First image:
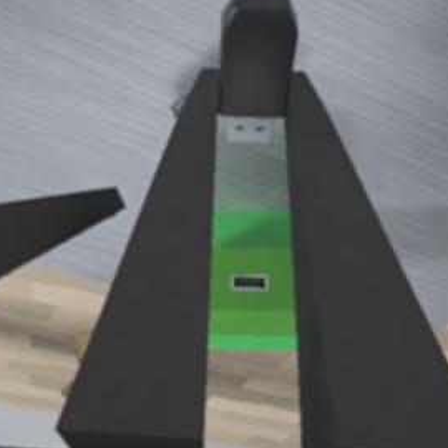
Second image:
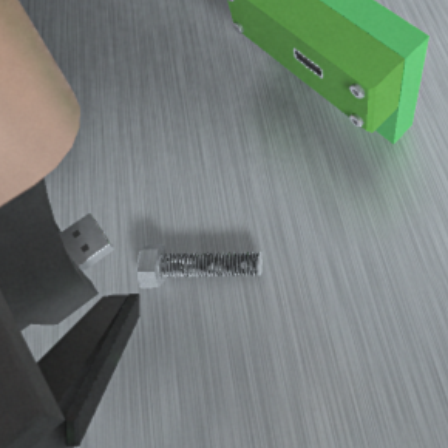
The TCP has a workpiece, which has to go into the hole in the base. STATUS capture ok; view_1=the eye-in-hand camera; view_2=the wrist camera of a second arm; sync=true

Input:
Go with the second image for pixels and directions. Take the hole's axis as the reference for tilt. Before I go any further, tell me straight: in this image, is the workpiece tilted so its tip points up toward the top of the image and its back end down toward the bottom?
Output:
No
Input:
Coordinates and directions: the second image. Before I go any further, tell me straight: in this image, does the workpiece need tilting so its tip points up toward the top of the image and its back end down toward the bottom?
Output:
Yes
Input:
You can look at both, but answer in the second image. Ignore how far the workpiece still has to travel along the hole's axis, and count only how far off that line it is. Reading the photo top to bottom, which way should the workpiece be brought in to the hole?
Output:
Toward the bottom
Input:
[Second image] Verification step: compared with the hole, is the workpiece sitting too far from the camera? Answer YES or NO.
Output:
NO
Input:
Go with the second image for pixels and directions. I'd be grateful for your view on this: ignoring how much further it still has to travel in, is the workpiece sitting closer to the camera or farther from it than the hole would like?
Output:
closer
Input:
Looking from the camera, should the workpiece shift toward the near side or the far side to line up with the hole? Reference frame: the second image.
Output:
Far side
